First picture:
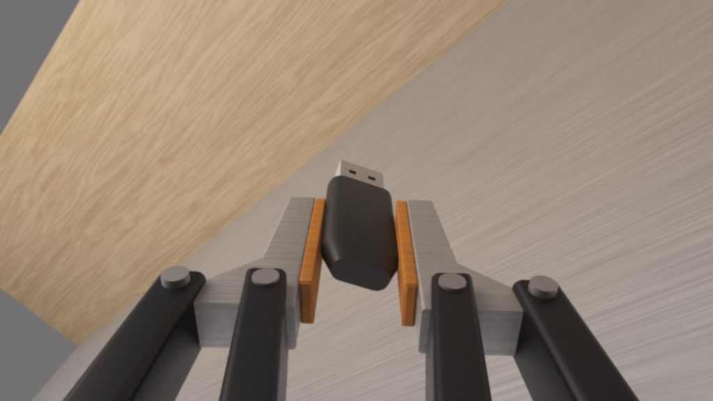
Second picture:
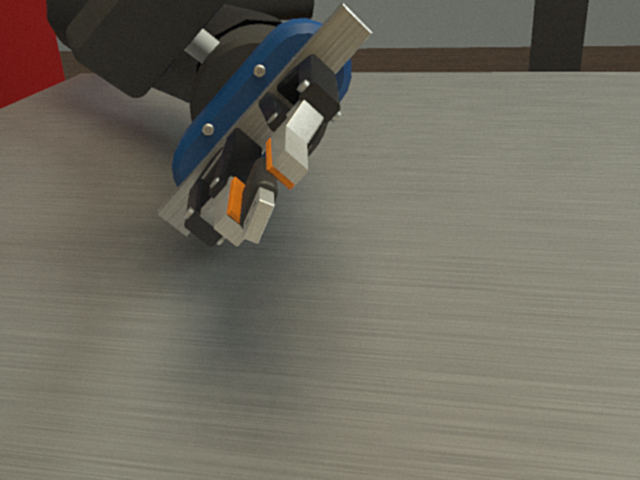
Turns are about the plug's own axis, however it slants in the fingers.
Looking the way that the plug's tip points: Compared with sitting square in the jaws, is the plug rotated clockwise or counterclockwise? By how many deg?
clockwise, 19°

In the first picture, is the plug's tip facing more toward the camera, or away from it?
away
